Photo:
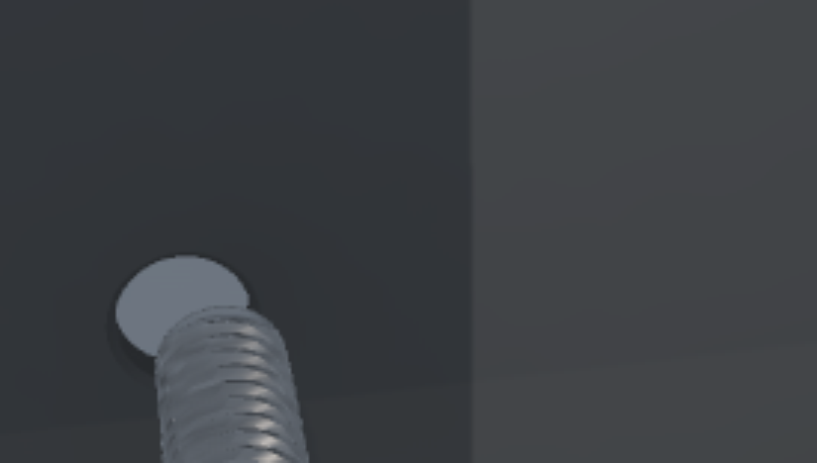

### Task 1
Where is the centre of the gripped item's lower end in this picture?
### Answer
(220, 359)

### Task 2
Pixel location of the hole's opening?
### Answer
(183, 323)

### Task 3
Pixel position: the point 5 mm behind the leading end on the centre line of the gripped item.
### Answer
(228, 411)

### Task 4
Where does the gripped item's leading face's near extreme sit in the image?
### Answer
(213, 304)

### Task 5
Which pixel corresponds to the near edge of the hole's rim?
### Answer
(175, 261)

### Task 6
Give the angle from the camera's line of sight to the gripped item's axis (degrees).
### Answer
35.0

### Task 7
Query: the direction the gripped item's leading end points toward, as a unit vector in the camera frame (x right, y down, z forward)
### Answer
[-0.13, -0.34, 0.93]

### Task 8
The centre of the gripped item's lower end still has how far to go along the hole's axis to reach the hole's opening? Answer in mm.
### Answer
5.4 mm

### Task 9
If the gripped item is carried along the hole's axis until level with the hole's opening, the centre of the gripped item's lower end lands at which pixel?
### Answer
(214, 315)

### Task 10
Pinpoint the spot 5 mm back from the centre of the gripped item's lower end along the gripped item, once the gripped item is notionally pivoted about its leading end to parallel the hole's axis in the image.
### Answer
(227, 402)

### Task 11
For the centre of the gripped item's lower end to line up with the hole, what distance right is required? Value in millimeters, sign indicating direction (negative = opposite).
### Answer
-1.9

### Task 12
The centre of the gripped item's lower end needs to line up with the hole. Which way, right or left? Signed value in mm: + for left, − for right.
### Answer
1.9

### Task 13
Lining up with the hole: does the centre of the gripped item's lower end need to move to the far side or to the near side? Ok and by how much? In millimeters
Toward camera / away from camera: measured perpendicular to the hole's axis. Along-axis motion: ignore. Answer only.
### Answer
0.2 mm to the far side

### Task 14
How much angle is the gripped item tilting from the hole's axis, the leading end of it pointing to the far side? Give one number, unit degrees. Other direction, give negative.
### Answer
-6.2

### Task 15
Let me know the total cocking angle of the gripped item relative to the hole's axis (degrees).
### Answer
6.2

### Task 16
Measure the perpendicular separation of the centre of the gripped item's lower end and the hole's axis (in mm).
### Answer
1.9
